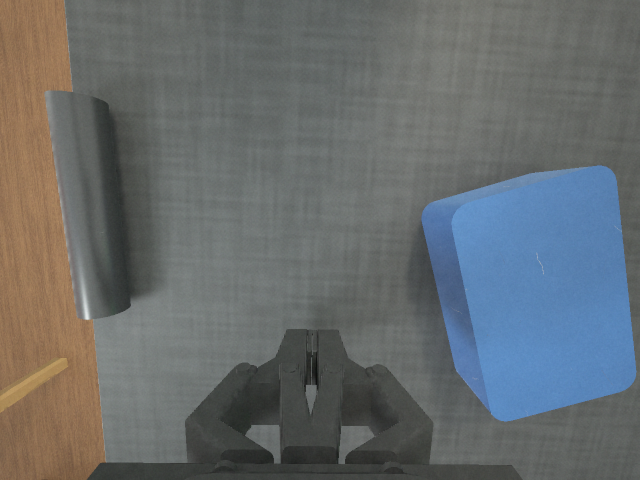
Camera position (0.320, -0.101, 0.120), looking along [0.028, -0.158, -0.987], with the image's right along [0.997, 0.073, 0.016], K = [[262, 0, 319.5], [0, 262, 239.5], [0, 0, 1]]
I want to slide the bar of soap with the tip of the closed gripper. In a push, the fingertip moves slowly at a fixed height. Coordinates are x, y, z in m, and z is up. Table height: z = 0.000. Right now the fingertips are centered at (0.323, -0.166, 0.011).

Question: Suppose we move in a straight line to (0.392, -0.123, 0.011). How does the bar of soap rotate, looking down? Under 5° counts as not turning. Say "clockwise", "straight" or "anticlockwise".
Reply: clockwise
